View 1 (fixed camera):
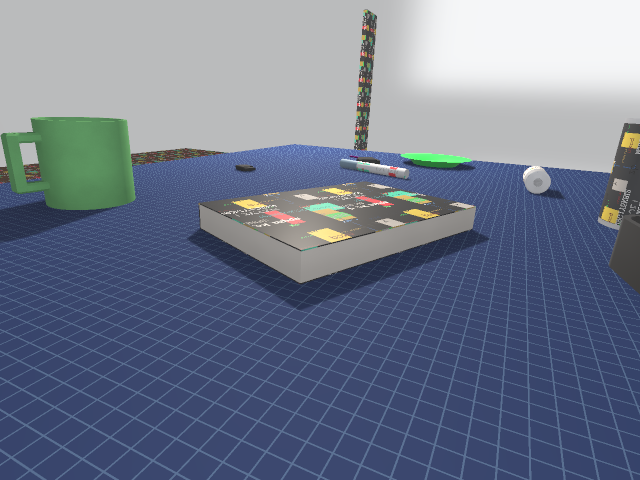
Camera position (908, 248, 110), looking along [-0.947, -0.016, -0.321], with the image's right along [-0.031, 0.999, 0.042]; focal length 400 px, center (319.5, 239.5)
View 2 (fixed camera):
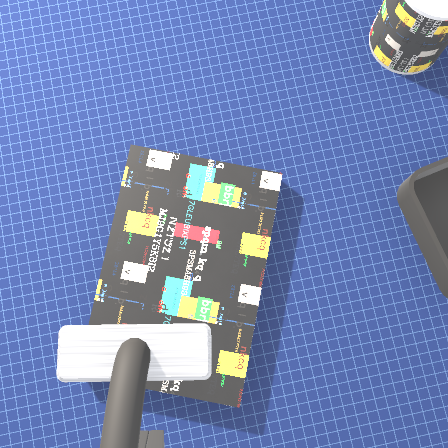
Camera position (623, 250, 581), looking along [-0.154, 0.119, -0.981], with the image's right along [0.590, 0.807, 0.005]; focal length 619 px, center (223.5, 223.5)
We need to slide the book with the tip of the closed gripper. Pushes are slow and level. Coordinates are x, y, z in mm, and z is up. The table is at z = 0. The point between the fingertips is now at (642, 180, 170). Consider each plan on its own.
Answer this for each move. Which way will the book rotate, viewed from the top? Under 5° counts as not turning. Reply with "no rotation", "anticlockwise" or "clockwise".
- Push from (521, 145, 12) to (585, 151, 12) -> anticlockwise
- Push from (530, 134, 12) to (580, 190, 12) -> anticlockwise
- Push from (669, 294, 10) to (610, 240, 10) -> clockwise
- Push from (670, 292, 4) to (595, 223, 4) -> clockwise
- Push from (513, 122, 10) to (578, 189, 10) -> anticlockwise
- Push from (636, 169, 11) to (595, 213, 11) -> no rotation
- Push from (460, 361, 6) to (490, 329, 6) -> no rotation
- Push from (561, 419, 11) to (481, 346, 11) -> anticlockwise
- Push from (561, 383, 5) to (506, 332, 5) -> anticlockwise
